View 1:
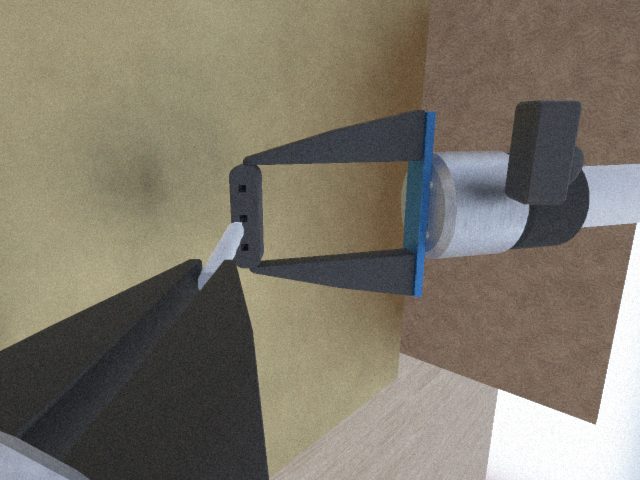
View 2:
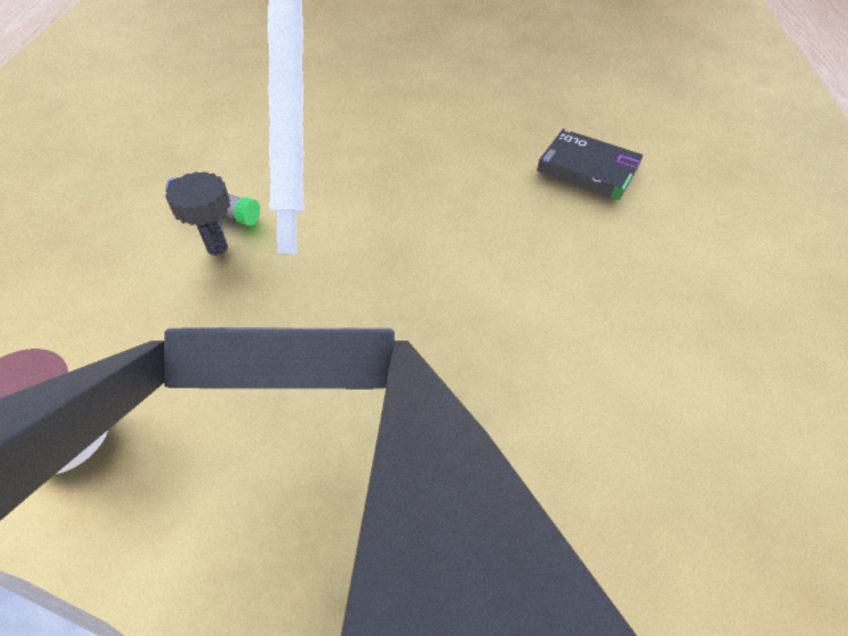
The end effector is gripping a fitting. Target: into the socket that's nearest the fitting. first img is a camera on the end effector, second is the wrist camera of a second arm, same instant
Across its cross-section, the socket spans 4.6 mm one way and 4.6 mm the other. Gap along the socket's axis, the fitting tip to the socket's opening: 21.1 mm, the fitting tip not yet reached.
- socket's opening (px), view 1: [243, 218]
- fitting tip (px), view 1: [238, 225]
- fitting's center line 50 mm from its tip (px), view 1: [224, 253]
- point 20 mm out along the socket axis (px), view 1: [236, 227]
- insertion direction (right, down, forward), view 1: [0.01, -0.29, 0.96]
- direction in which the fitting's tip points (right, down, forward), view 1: [-0.07, -0.27, 0.96]
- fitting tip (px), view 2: [287, 253]
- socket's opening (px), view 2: [284, 328]
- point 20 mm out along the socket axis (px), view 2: [284, 258]
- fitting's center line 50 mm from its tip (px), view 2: [286, 70]
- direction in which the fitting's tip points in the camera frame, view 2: [-0.01, 1.00, 0.08]
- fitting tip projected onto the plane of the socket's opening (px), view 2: [287, 328]
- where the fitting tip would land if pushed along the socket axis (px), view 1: [245, 216]

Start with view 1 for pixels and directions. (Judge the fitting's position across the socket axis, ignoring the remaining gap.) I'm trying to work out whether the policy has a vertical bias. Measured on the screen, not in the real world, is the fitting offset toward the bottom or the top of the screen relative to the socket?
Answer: Top

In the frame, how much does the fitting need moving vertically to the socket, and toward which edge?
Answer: 1.1 mm, toward the bottom edge

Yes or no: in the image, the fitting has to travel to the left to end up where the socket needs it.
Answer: Yes

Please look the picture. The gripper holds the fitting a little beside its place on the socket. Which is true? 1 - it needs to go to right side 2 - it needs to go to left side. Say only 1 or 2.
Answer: 2

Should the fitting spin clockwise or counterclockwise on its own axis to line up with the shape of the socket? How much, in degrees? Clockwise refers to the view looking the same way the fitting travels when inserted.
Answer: Unclear from this view: somewhere between 19° clockwise and 15° counterclockwise. A closer look or another angle would help.

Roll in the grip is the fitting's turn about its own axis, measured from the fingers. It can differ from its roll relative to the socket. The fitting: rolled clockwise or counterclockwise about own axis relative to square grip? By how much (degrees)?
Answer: Hard to tell from this view: somewhere between 29° clockwise and 5° counterclockwise. I'd look again from closer, or from another side.

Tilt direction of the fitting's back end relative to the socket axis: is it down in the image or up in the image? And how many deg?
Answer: up, 1°

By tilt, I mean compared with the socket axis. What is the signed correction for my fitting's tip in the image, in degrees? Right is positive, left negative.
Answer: 4°
